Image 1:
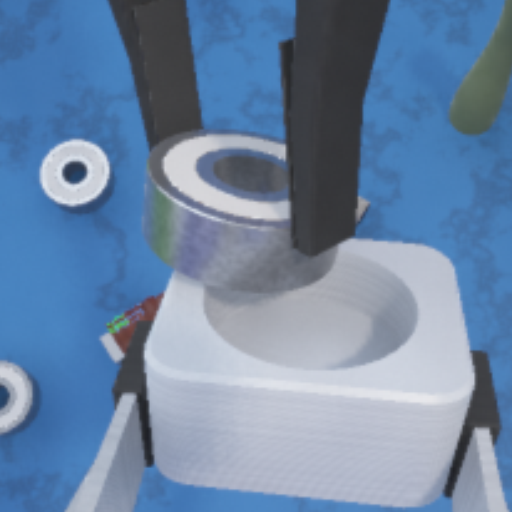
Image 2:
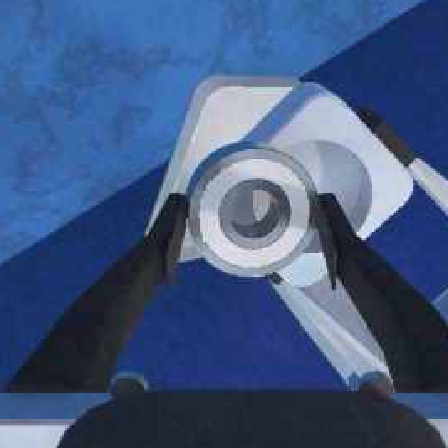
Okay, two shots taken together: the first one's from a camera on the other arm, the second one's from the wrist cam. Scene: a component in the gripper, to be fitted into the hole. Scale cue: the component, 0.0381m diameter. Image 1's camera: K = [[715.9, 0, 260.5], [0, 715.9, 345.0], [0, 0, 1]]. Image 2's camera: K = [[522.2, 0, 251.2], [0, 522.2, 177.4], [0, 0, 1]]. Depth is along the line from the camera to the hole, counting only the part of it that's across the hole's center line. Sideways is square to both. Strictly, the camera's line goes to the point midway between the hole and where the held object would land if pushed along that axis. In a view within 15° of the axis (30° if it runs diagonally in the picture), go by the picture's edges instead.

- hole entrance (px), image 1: (310, 300)
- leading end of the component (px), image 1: (240, 234)
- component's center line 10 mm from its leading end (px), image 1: (249, 188)
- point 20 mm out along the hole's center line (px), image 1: (319, 199)
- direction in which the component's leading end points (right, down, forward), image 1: [-0.17, 0.76, 0.63]
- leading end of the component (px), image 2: (247, 202)
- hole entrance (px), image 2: (313, 198)
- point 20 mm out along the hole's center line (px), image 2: (327, 223)
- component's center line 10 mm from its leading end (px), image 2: (253, 211)
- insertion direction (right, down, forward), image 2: [-0.08, -0.31, 0.95]
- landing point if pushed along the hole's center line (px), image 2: (246, 198)
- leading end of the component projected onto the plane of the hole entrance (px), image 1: (240, 249)
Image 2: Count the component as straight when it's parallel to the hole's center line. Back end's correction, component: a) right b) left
b
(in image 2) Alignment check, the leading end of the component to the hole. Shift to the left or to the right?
right
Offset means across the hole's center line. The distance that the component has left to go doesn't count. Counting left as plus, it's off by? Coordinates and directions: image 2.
19.6 mm
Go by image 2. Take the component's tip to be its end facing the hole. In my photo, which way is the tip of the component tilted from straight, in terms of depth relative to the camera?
Away from the camera
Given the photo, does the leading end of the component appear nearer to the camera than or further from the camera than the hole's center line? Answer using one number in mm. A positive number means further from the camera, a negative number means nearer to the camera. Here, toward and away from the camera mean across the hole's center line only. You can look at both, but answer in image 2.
-8.3
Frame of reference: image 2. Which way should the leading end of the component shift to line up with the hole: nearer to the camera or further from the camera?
further
